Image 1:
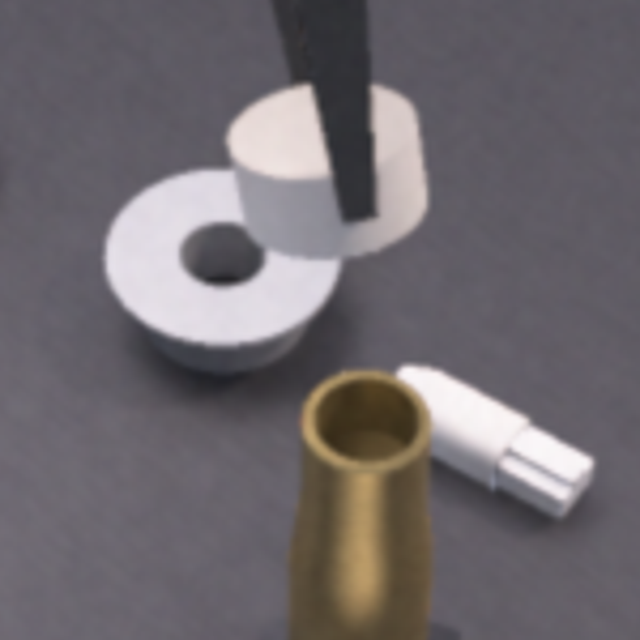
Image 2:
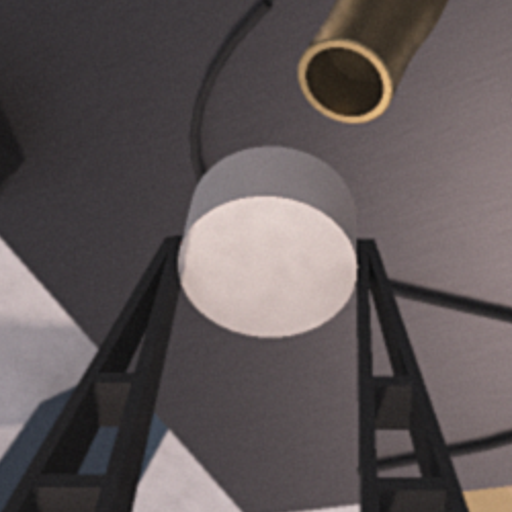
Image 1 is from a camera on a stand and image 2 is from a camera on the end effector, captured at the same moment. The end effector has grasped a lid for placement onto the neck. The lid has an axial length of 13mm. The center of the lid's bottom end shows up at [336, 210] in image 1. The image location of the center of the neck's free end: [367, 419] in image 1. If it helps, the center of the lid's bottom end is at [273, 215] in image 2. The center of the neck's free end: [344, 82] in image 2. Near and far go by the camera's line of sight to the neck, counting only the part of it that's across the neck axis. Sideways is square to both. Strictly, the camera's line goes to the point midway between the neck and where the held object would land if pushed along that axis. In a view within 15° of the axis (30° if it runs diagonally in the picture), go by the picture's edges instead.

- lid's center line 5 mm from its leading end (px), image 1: [331, 180]
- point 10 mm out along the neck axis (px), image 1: [368, 380]
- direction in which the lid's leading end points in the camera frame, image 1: [0.05, 0.78, 0.62]
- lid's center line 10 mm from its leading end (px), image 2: [269, 255]
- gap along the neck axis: 47.2 mm
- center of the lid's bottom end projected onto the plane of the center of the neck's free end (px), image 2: [358, 64]
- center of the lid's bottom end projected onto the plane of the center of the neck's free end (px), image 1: [331, 410]
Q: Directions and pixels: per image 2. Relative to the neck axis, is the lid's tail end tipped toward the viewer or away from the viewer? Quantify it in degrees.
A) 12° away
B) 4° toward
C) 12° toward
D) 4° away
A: C
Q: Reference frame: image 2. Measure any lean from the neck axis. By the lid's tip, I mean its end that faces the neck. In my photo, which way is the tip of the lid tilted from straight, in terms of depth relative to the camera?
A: Away from the camera
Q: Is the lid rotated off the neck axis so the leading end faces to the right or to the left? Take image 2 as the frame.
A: left
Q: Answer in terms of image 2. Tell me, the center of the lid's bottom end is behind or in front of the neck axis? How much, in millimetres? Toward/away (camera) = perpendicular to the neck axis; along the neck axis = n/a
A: in front, 5.8 mm
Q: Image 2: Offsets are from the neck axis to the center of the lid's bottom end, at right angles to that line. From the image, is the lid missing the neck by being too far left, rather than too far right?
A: No
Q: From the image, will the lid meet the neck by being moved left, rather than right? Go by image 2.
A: Yes
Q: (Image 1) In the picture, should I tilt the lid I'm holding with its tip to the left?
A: Yes
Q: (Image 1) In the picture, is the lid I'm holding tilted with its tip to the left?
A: No
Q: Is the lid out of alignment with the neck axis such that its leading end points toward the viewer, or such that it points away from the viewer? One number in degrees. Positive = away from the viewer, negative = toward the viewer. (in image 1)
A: -16
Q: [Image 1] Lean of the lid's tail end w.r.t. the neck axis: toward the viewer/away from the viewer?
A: away
